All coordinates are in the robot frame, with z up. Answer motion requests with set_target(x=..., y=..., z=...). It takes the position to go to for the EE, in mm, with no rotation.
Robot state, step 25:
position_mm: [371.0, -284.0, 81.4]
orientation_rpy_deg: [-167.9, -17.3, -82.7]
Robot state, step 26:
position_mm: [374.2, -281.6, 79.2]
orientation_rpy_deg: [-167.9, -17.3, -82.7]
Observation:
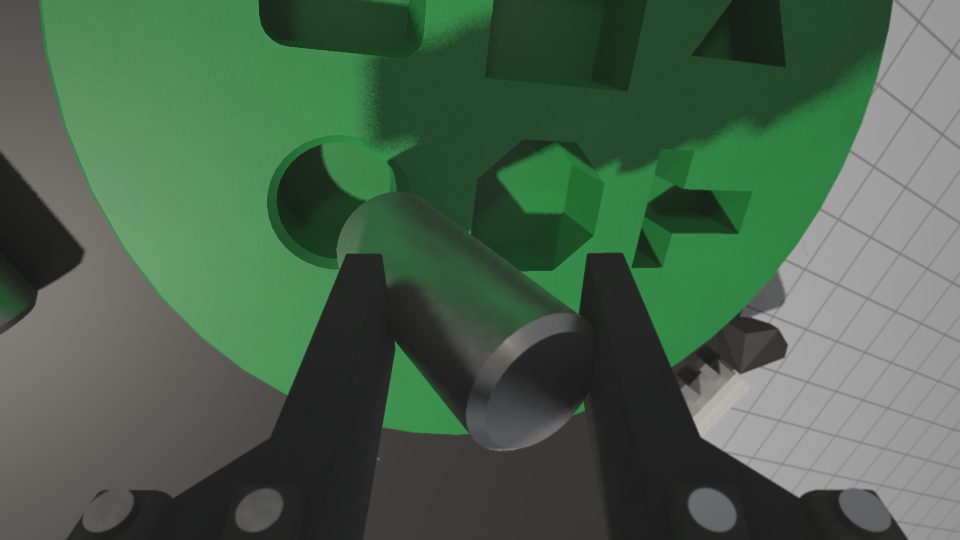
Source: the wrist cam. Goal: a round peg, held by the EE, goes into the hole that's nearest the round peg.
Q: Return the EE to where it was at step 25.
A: set_target(x=371.0, y=-284.0, z=81.4)
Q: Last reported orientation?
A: [-167.9, -17.3, -82.7]
